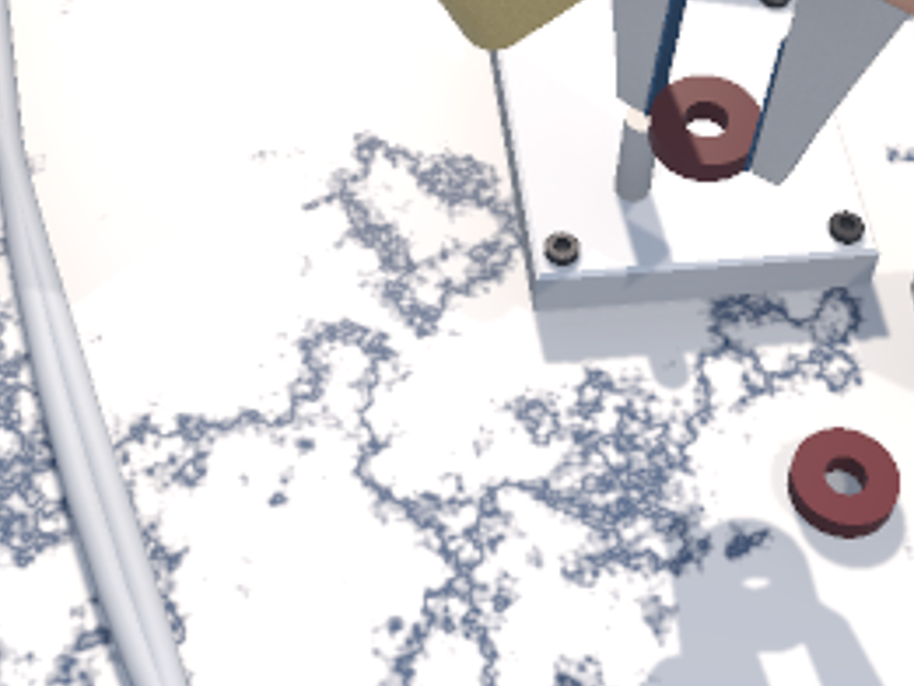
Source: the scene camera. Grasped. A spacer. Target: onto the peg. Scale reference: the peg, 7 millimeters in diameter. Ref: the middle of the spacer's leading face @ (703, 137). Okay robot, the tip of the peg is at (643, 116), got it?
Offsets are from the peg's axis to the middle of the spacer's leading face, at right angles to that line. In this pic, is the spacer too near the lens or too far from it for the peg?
Too near
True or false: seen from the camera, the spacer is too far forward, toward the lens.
True
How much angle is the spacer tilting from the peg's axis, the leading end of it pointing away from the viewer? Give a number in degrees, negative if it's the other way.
2
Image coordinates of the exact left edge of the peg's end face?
(625, 113)
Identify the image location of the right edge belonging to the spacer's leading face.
(759, 147)
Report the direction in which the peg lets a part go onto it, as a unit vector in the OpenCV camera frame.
[-0.01, 0.66, 0.75]
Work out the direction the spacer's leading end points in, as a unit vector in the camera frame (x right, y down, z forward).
[0.03, 0.64, 0.77]
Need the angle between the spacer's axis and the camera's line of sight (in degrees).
37°
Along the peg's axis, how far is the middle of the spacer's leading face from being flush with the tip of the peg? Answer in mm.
17.9 mm
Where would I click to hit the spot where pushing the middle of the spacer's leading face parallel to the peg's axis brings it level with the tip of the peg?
(691, 200)
